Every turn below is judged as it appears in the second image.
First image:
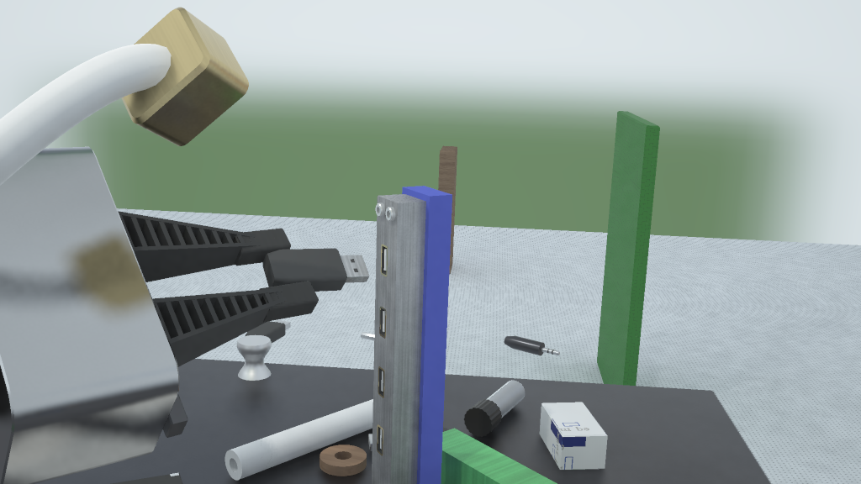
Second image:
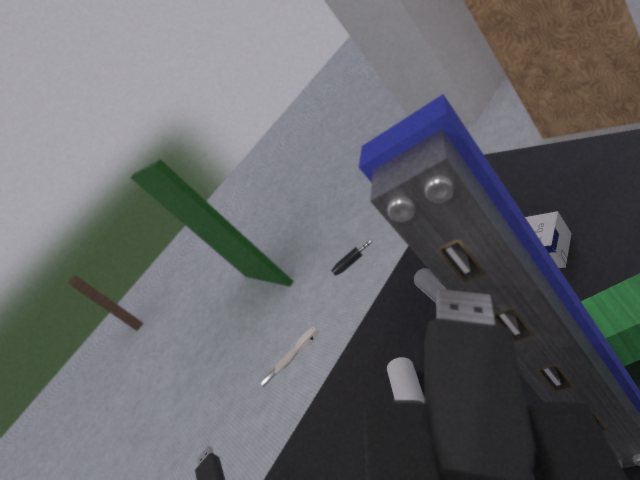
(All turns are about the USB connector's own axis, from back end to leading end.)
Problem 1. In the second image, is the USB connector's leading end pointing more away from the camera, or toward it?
Away
